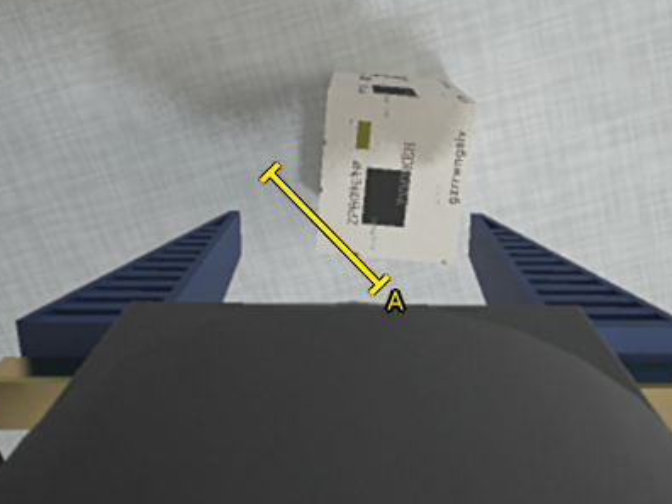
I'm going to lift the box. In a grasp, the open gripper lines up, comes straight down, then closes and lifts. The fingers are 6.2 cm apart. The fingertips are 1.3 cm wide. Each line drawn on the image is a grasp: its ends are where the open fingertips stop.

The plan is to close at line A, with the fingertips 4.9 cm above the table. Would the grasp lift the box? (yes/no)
no
